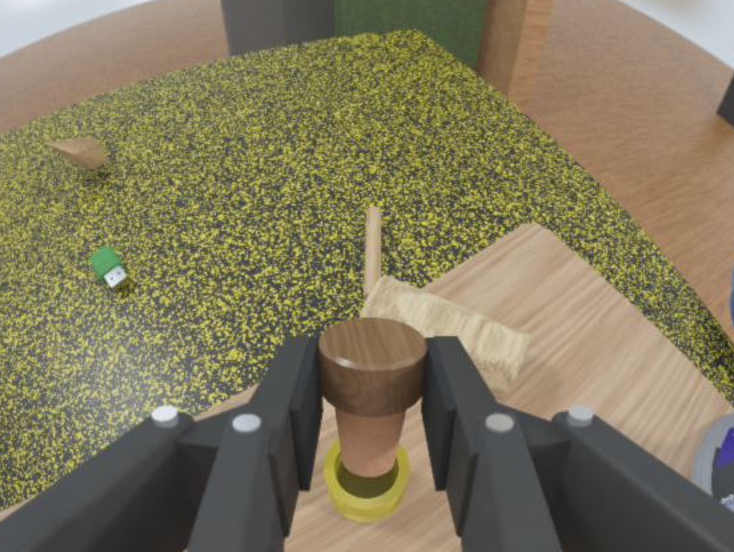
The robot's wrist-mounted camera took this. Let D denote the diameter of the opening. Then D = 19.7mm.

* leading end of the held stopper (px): (368, 458)
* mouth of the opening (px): (366, 467)
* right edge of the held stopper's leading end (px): (394, 458)
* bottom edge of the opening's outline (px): (366, 498)
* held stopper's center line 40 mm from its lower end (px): (373, 339)
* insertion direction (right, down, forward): [-0.01, 0.65, 0.76]
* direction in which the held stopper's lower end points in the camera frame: [-0.03, 0.97, 0.26]
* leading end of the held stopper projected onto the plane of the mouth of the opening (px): (368, 463)
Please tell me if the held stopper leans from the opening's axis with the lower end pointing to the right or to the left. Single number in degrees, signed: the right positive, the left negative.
-1
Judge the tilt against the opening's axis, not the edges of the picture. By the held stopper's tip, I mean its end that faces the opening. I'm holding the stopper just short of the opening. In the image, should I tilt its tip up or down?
Up
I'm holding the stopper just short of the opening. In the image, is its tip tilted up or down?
Down
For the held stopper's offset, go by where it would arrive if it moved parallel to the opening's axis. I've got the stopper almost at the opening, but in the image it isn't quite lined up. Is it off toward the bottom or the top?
top
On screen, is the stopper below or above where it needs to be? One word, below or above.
above
